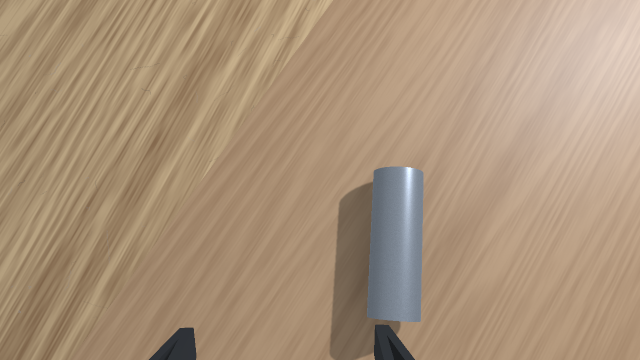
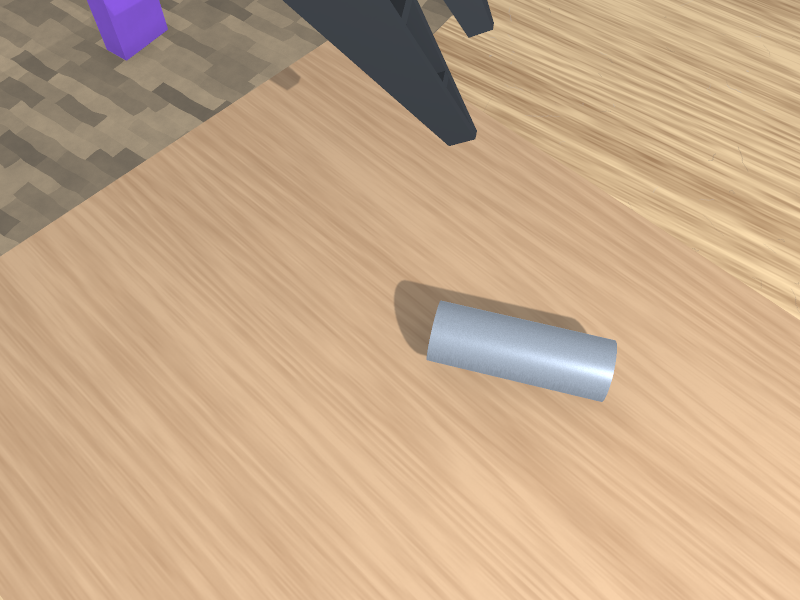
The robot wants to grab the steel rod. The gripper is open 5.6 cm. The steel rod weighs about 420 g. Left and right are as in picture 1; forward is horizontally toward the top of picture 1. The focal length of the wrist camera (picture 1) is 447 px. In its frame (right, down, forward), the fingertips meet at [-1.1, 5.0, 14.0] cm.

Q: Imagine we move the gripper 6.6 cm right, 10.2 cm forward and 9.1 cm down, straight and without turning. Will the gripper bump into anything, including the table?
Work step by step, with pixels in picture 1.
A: Path of the gripper's tip: [285, 341] to [416, 129]
Height above the table: 12.0 cm to 3.0 cm
Nothing is in the way.
Answer: No
